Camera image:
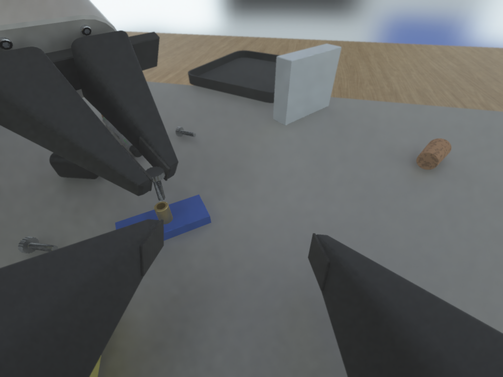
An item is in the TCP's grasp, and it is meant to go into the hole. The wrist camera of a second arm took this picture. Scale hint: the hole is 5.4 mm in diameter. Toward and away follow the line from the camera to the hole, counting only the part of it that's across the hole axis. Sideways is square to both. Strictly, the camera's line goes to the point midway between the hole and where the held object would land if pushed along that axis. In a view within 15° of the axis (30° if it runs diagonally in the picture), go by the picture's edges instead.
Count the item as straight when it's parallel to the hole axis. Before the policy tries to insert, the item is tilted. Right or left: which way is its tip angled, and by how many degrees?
Left, 4 degrees
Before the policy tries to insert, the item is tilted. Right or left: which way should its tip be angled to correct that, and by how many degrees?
Right, 4 degrees
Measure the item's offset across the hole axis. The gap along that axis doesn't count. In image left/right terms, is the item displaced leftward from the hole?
No
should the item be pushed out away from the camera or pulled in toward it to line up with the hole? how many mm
pushed out away from the camera, 4.4 mm
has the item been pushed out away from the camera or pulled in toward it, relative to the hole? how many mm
pulled in toward the camera, 4.4 mm
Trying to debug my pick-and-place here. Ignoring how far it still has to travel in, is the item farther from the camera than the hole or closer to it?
Closer
